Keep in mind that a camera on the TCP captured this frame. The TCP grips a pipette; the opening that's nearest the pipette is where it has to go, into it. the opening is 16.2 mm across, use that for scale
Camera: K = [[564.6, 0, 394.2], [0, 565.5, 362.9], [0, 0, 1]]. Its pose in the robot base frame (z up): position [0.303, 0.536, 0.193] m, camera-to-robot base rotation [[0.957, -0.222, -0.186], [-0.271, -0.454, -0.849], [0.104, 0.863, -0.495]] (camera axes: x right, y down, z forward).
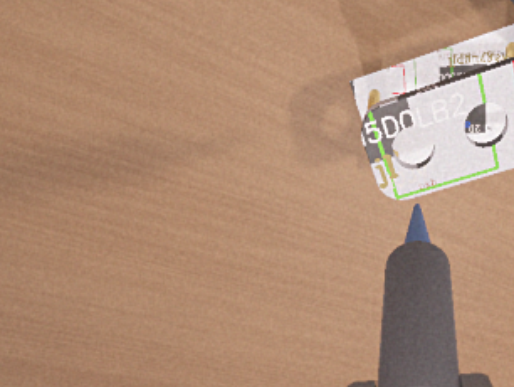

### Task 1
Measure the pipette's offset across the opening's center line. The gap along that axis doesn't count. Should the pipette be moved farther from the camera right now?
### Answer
No
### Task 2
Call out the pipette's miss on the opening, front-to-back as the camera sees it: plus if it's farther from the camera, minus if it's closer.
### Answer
+4.6 mm
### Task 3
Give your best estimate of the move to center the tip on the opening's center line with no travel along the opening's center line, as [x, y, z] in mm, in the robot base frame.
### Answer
[1.1, 4.2, -1.5]
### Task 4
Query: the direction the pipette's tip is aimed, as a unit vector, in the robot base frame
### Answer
[0.04, -0.32, -0.95]
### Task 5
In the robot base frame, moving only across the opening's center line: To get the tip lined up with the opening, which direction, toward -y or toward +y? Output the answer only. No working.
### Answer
+y
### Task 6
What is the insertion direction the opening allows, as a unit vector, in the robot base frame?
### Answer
[0.00, -0.34, -0.94]
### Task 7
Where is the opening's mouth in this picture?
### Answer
(413, 148)
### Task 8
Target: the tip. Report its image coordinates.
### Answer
(417, 206)
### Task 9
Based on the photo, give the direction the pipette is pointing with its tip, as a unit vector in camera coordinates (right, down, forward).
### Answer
[0.03, -0.68, 0.74]
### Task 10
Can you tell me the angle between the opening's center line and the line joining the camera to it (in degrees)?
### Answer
20°
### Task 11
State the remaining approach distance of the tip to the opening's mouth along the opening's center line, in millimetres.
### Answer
39.6 mm
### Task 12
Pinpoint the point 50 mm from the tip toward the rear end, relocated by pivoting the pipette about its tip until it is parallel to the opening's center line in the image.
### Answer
(423, 291)
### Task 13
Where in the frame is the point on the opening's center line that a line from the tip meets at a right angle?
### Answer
(416, 193)
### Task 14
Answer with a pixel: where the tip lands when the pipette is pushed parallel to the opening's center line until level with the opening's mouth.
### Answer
(413, 160)
